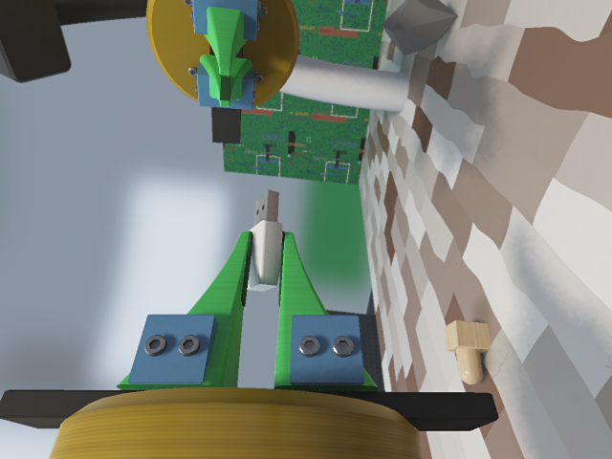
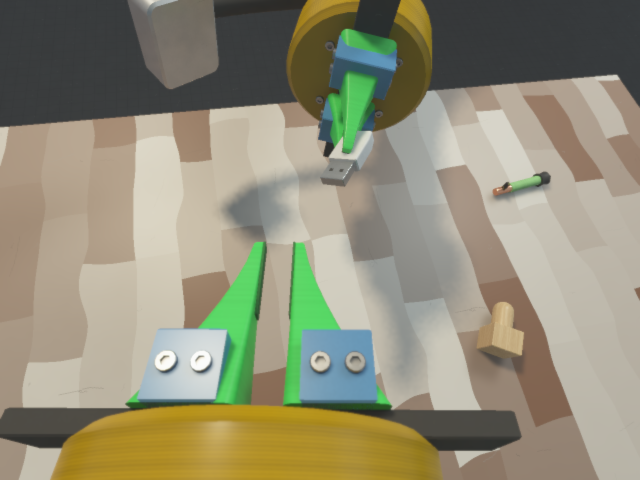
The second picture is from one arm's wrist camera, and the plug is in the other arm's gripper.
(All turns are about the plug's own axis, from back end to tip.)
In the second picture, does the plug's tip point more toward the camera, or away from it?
Toward
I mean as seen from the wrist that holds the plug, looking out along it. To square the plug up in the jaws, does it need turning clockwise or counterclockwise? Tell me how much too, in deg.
Counterclockwise, 29°
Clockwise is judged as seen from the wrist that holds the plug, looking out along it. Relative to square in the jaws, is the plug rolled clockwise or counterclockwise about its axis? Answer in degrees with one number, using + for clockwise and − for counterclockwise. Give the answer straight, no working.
29
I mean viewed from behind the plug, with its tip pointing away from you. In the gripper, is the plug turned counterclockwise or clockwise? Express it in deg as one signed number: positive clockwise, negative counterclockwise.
29
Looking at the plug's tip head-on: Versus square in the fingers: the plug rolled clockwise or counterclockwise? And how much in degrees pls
Counterclockwise, 29°
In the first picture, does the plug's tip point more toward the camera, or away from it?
Away
